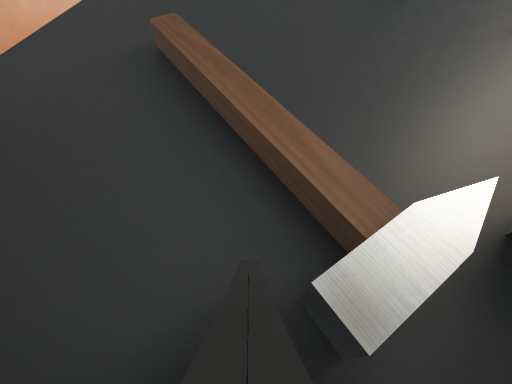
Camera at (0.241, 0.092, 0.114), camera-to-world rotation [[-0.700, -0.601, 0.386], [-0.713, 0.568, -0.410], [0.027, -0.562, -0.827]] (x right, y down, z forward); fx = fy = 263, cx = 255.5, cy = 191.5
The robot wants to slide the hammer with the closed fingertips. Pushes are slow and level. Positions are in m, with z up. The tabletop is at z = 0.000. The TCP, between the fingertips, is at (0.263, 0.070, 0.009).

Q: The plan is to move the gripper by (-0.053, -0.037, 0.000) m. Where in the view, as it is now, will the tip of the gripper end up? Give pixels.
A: (416, 308)

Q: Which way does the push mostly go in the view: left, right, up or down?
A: right

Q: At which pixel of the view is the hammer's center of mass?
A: (369, 230)

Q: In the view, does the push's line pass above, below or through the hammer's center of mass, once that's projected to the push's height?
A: Below it

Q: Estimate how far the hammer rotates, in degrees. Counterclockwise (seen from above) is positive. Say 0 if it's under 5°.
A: 36
